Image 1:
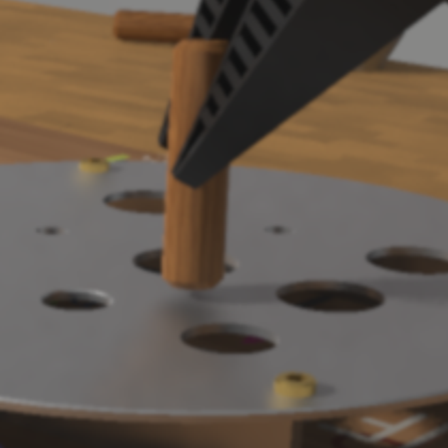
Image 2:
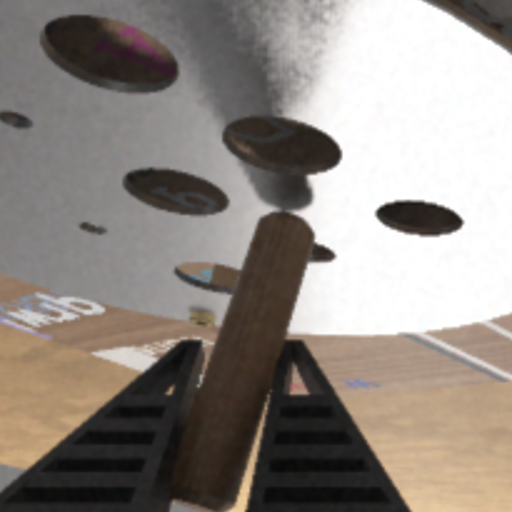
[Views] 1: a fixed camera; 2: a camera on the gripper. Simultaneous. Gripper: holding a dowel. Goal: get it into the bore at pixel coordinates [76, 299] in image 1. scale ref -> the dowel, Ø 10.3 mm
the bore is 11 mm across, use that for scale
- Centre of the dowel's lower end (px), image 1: x=192, y=285
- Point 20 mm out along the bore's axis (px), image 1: x=83, y=179
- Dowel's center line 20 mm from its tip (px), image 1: x=198, y=165
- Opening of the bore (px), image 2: x=306, y=252
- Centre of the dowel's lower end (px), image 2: x=289, y=221
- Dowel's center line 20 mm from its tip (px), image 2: x=249, y=345
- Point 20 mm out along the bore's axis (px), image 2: x=285, y=369
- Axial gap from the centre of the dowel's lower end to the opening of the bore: 1.8 mm
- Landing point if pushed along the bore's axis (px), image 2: x=291, y=210
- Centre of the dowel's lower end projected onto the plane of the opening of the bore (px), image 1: x=191, y=296
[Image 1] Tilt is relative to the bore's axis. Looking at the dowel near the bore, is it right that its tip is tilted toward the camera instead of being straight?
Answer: Yes
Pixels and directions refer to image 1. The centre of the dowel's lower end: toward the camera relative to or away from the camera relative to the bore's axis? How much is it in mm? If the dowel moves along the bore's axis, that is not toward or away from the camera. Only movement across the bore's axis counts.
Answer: 3.8 mm away
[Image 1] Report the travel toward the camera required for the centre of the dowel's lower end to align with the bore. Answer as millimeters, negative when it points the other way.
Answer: 3.8
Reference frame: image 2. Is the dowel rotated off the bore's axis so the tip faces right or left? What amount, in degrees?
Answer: 7° right
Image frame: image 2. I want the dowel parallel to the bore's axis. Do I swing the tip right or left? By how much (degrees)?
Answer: 7° left
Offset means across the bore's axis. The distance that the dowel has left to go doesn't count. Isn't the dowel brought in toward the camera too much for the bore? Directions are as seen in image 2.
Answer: Yes
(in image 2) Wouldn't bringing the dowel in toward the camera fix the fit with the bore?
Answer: No
